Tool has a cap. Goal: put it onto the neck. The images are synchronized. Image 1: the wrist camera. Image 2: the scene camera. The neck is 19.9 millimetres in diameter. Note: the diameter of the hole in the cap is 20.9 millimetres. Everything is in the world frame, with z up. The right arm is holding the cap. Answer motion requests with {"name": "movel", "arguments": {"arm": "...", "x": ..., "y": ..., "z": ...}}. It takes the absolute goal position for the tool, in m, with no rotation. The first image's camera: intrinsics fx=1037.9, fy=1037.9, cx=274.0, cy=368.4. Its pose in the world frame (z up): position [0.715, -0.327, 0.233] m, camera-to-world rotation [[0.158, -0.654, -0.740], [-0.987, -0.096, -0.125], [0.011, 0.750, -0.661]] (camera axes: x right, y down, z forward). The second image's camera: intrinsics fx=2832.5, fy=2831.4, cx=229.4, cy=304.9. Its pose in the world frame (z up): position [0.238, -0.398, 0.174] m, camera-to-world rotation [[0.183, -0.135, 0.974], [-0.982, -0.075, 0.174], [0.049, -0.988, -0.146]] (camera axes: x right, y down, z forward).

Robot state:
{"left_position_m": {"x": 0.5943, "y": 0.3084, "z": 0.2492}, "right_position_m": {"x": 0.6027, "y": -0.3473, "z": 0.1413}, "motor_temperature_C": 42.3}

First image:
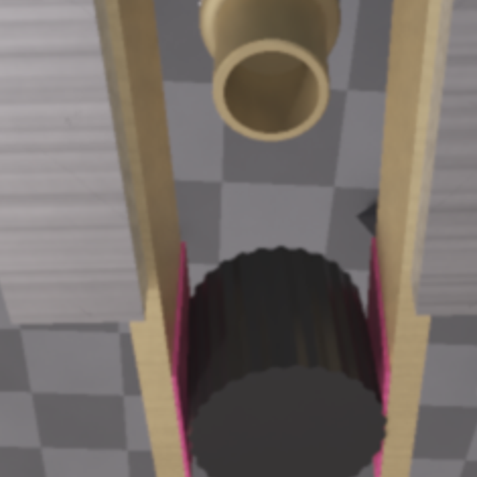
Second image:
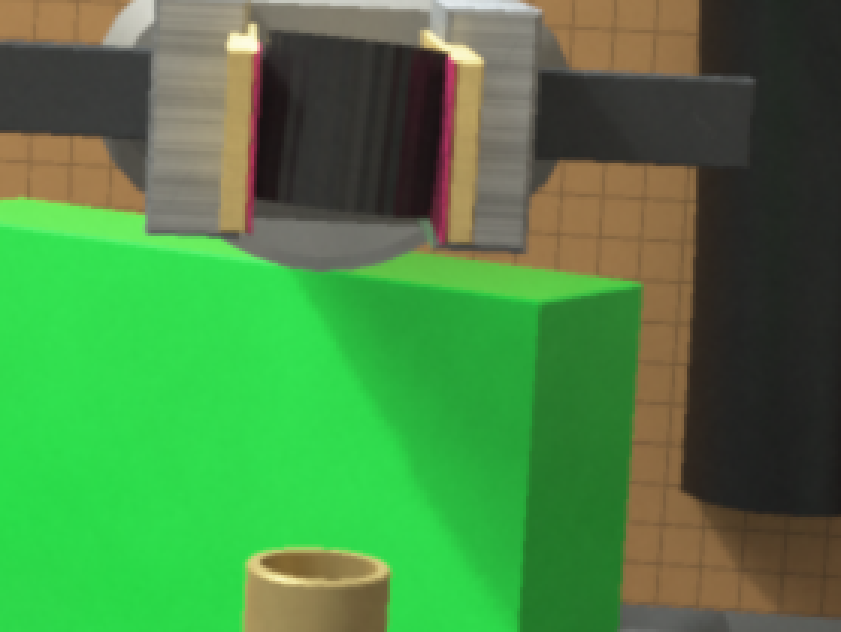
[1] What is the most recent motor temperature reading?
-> 42.3 C

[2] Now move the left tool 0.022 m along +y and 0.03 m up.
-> {"name": "movel", "arguments": {"arm": "left", "x": 0.5943, "y": 0.3304, "z": 0.2792}}

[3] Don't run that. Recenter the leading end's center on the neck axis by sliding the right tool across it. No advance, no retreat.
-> {"name": "movel", "arguments": {"arm": "right", "x": 0.6053, "y": -0.3469, "z": 0.1413}}
